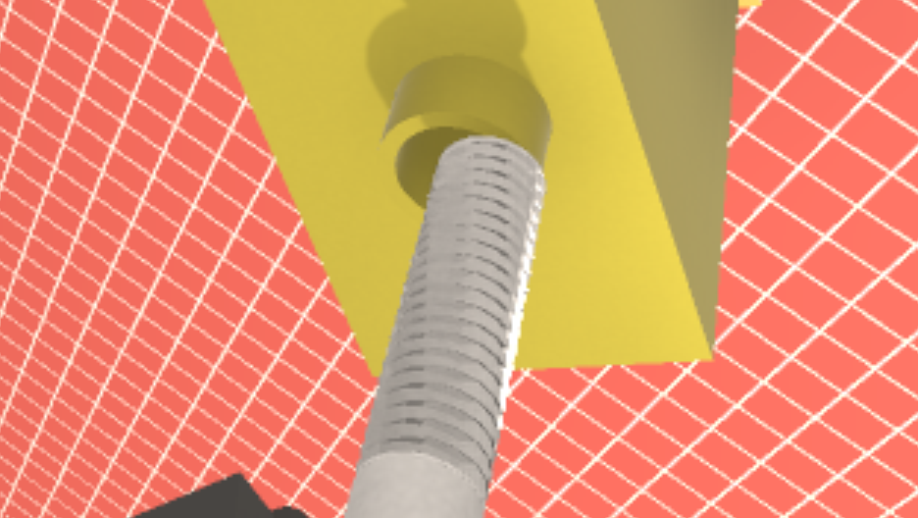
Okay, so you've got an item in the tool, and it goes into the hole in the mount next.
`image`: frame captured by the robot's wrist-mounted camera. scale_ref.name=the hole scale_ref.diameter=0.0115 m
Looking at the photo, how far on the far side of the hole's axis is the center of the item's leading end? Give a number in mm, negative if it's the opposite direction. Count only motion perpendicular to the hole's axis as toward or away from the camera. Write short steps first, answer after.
Tip at (491, 175), hole at (457, 175)
Gap along the axis ≈ 2.4 mm
Pushed straight in, it lands at (496, 156)
Its miss has a component of 28.3 px toward the camera
Scale that way ≈ 8.08 px/mm
Offset = 28.3 / 8.08 = 3.5 mm
So: -3.5
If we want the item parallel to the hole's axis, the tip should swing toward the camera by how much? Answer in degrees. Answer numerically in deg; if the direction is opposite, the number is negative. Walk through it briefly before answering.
If it were straight, the item would be seen about 45° from end-on
It's seen about 45° from end-on
Its rear end leans 45 - 45 = 0°
So: 0
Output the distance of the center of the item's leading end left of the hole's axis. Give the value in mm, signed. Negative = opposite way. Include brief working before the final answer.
Tip at (491, 175), hole at (457, 175)
Gap along the axis ≈ 2.4 mm
Pushed straight in, it lands at (496, 156)
Its miss has a component of 33.4 px right
Scale that way ≈ 11.23 px/mm
Offset = 33.4 / 11.23 = 3.0 mm
So: -3.0
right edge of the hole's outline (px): (519, 191)
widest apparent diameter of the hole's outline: 128 px
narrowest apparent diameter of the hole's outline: 91 px
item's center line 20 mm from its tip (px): (450, 357)
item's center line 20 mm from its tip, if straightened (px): (450, 357)
